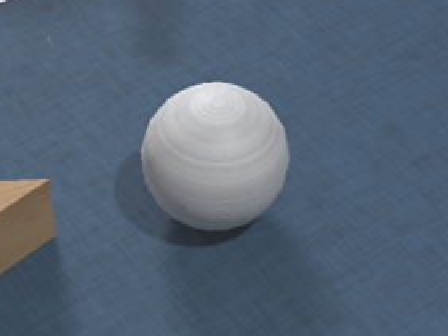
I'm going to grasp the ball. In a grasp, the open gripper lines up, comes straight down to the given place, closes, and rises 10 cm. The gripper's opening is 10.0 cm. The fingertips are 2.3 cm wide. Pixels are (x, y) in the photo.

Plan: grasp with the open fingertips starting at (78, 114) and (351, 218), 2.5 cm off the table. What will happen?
It's held firmly, and lifts cleanly.
